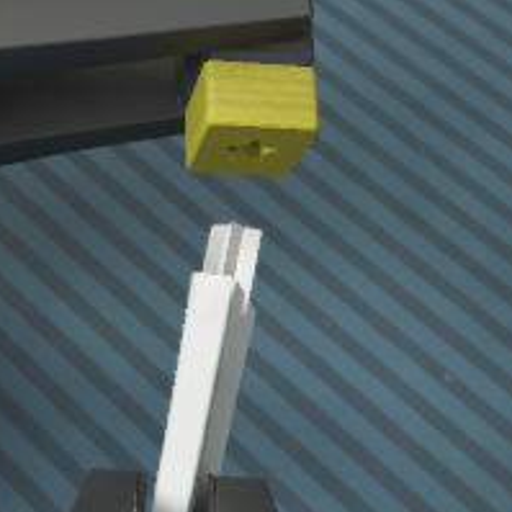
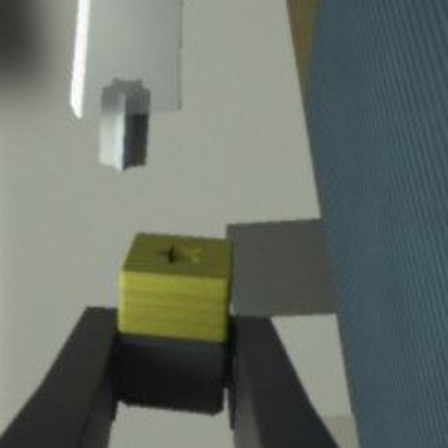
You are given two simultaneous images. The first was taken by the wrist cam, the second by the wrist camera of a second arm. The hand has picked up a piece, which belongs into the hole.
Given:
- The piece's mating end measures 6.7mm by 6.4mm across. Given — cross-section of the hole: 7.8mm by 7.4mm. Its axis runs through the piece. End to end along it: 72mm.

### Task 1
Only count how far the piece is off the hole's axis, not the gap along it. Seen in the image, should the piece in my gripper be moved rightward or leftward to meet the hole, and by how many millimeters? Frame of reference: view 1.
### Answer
Rightward, 2.1 mm

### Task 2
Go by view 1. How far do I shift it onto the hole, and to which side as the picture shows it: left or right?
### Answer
2.1 mm to the right

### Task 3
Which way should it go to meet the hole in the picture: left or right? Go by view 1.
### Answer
Right

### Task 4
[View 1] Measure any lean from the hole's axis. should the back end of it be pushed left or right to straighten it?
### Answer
right

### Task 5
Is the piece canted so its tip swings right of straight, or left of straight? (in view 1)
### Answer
Right

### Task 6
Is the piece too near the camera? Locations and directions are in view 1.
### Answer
Yes

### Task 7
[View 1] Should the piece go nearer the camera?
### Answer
No

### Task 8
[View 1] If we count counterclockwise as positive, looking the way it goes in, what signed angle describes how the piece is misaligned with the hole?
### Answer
25°

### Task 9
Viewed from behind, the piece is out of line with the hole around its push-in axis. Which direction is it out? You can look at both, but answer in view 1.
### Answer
Counterclockwise

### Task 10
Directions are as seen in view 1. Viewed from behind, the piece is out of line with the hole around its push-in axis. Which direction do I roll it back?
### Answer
Clockwise
